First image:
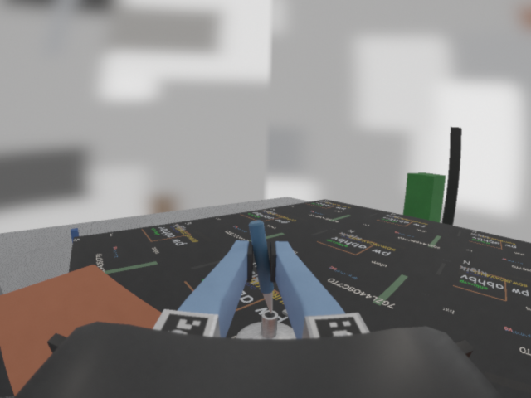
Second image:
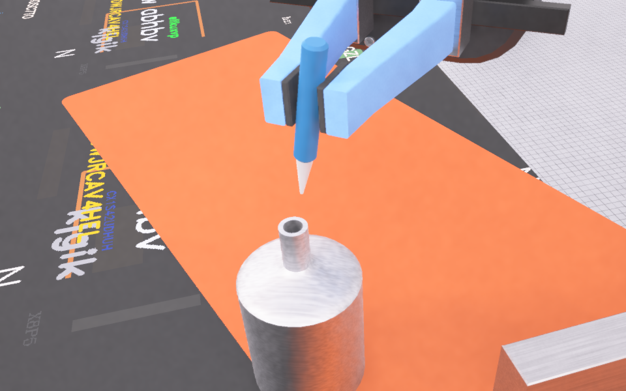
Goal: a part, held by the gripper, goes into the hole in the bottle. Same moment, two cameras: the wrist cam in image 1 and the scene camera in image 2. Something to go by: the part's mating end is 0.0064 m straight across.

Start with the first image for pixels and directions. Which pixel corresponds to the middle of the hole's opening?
(269, 314)
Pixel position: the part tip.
(271, 313)
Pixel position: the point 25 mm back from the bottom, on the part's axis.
(265, 279)
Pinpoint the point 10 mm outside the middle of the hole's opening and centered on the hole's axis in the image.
(270, 303)
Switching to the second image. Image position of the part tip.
(301, 192)
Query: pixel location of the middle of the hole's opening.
(292, 226)
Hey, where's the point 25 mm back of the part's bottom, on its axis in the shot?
(306, 138)
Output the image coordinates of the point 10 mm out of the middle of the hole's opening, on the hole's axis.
(290, 205)
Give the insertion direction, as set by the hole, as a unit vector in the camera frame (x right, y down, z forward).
[0.07, 0.79, 0.61]
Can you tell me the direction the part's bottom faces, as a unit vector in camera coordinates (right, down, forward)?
[-0.08, 0.74, 0.67]
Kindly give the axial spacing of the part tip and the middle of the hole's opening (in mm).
8.6
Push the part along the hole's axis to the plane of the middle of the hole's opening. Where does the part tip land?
(303, 211)
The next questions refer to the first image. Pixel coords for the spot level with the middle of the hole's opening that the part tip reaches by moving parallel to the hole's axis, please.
(270, 323)
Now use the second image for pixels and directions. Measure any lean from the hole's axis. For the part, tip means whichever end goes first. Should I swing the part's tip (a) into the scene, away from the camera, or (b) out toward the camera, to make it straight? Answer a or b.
b
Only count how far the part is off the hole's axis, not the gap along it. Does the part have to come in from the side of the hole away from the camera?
Yes
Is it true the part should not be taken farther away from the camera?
Yes
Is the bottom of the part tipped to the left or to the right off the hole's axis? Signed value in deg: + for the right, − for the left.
-8
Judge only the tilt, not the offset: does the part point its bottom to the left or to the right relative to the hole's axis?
left
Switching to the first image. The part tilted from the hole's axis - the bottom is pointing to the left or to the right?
right
